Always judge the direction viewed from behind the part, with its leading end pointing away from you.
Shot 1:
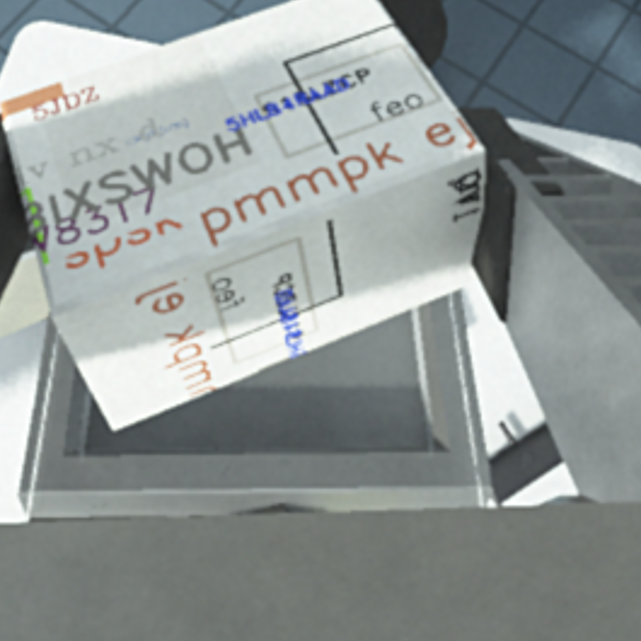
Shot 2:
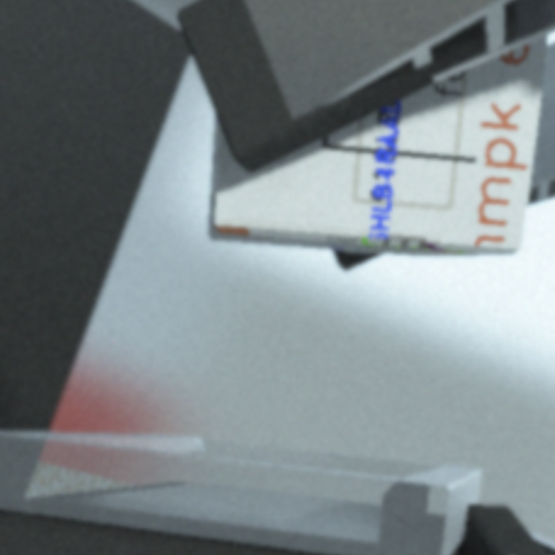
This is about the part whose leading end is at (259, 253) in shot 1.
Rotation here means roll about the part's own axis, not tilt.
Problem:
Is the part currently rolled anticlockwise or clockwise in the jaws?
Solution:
anticlockwise
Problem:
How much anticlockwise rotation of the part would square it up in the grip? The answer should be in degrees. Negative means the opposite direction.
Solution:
-18.6
